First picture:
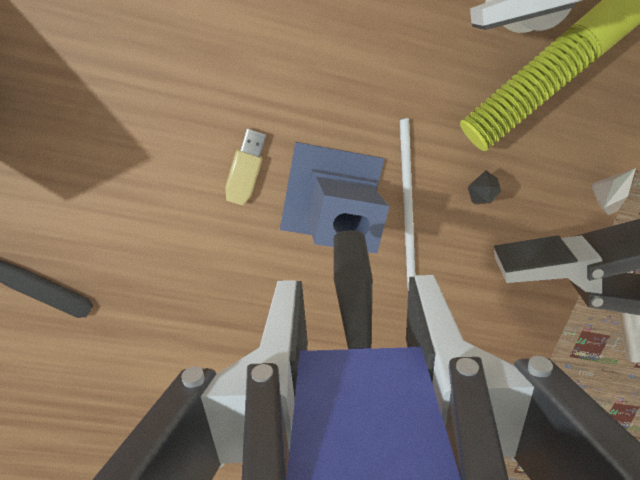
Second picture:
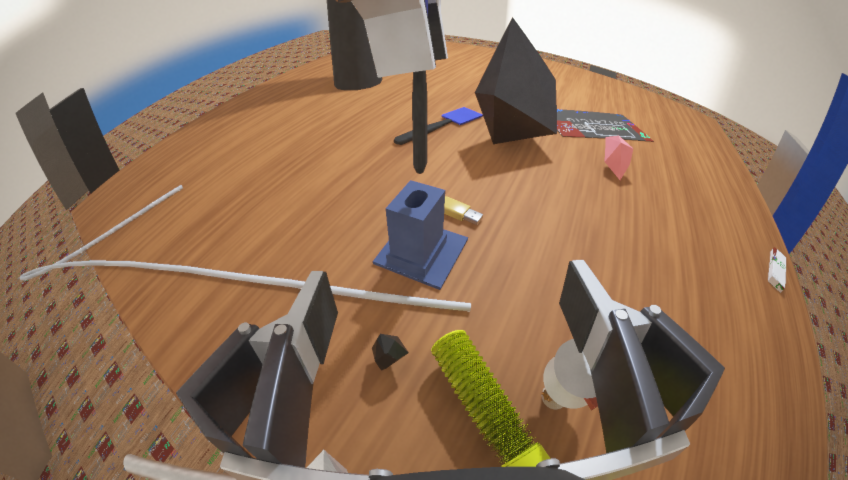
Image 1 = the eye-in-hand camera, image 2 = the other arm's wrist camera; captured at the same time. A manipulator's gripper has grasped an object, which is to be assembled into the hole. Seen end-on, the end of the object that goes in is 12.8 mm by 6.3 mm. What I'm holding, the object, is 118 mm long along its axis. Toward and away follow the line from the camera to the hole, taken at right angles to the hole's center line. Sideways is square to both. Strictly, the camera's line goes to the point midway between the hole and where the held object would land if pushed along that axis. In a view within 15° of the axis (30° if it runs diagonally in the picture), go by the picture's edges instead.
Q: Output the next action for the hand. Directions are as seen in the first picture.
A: Swing the object's tail end 7° right, pivoting on its leading end. Roll it 14° clockwise, as seen from its tail end. Shift the object 2.8 mm right and 3.1 mm away from the camera. Then slide it straight in.
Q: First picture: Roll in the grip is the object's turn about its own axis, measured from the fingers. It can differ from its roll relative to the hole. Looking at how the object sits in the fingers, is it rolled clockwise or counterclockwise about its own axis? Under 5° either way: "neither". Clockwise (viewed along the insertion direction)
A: neither
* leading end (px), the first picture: (349, 235)
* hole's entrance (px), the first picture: (351, 225)
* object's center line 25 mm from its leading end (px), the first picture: (351, 261)
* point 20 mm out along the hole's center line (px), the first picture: (360, 241)
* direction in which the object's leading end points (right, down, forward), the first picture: [0.02, -0.39, 0.92]
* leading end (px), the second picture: (420, 170)
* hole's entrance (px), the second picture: (416, 198)
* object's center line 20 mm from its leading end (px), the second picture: (420, 135)
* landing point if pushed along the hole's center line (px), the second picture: (420, 195)
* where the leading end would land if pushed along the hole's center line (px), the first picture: (342, 222)
